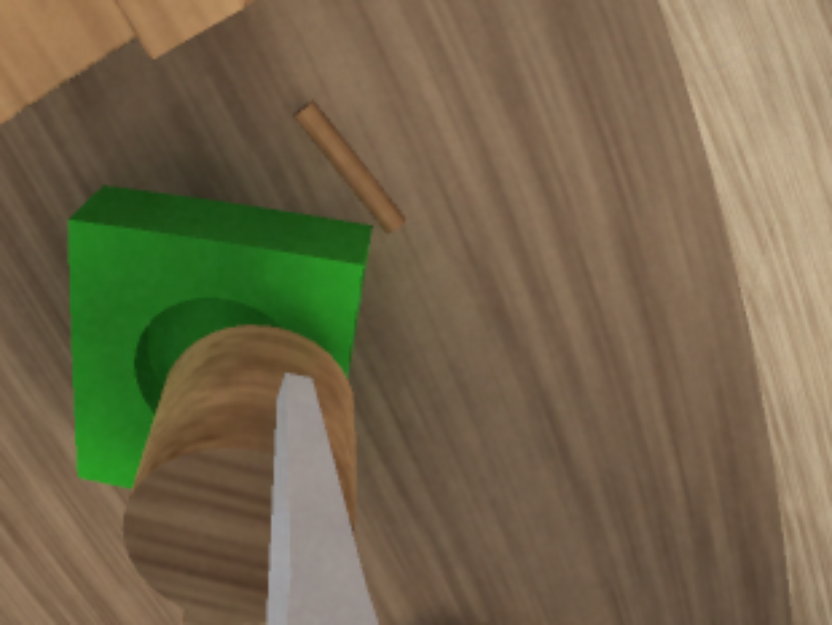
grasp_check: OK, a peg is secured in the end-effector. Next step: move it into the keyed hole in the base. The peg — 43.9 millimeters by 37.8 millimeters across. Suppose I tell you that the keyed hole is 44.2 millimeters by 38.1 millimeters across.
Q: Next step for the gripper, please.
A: Tilt the peg's back end 6 degrees left and 3 degrees to the far side, pivoting on its leading end. Turn it 9 degrees counterclockwise, as seen from its back end. Shift the peg 9.6 mm left and 5.4 mm to the far side. Then guide it straight in.
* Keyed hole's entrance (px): (220, 378)
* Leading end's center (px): (258, 410)
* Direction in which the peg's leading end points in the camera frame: [0.08, -0.55, 0.83]
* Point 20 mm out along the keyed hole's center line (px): (195, 432)
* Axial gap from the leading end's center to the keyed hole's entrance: 13.0 mm
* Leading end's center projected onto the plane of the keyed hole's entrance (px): (270, 375)
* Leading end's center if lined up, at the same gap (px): (204, 412)
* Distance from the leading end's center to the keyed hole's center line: 11.0 mm
